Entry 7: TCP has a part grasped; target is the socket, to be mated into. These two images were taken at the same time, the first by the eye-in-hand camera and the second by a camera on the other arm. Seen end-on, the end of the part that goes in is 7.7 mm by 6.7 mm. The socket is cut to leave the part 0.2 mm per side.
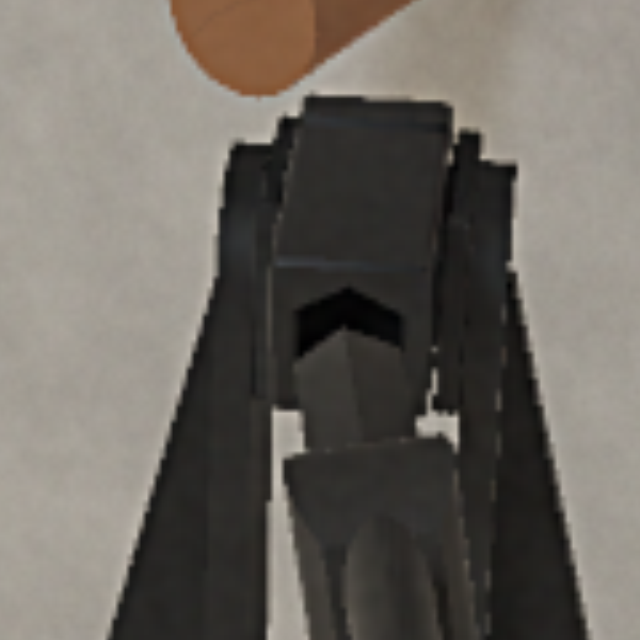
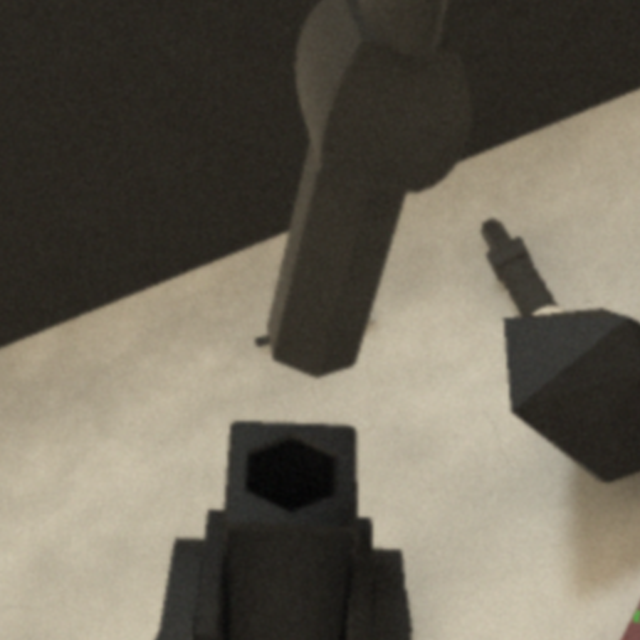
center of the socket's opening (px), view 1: (348, 343)
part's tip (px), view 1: (350, 380)
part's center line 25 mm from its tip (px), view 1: (386, 584)
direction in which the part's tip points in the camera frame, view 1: [-0.10, -0.54, 0.84]
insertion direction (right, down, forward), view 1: [0.07, -0.64, 0.77]
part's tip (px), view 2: (309, 349)
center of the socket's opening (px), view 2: (292, 472)
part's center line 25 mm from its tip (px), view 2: (388, 52)
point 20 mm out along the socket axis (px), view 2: (301, 287)
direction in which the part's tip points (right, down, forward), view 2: [-0.18, 0.76, 0.63]
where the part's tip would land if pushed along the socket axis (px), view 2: (304, 437)
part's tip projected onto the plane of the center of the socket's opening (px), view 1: (363, 293)

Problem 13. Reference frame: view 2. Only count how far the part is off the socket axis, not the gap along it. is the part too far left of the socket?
no

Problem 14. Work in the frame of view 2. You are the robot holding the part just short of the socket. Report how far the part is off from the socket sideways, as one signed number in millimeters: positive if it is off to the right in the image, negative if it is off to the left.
+1 mm

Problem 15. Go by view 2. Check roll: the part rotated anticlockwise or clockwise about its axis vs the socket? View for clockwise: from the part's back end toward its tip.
anticlockwise

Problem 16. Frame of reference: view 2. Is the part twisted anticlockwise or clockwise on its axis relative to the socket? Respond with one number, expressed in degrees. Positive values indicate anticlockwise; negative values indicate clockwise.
+8

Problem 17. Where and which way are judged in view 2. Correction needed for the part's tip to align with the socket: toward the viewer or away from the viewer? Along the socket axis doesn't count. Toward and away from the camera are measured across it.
toward

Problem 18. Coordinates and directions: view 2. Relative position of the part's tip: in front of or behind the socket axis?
behind

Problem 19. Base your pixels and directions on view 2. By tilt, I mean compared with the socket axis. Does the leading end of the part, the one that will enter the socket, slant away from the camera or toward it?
toward

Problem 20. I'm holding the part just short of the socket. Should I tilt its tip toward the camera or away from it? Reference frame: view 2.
Away from the camera.

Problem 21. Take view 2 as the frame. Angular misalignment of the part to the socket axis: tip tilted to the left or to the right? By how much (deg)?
left, 9°

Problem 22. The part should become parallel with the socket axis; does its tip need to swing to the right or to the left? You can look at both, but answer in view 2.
right
